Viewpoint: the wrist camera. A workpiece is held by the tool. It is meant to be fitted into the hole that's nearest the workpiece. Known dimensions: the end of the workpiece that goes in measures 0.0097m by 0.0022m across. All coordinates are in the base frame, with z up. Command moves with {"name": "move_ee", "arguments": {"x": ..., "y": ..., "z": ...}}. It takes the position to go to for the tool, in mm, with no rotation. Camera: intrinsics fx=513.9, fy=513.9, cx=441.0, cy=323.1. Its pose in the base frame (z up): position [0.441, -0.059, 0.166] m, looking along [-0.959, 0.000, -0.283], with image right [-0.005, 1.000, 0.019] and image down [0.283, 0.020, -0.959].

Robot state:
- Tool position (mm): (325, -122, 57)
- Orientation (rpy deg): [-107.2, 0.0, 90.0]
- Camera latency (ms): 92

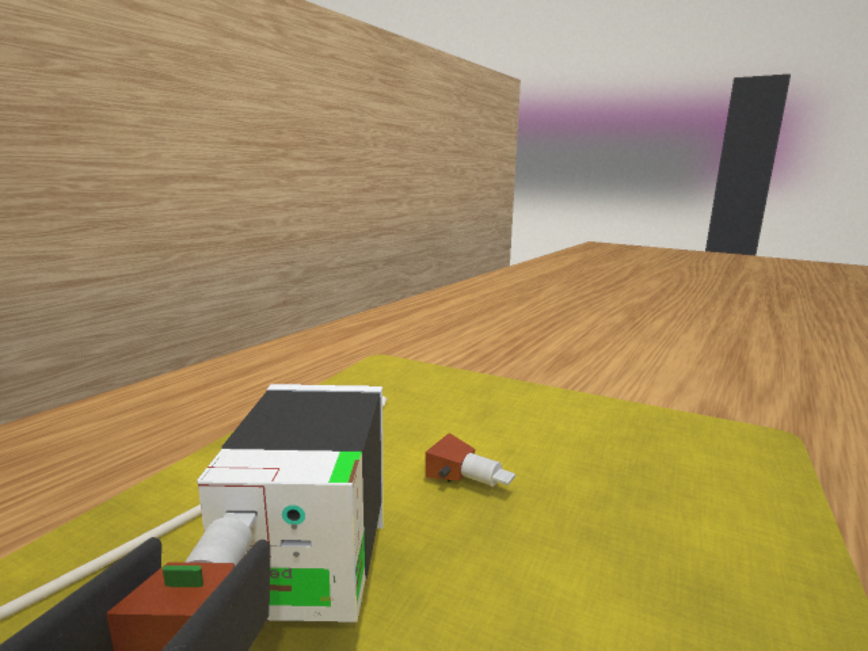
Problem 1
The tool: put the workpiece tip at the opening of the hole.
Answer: {"name": "move_ee", "arguments": {"x": 324, "y": -122, "z": 57}}
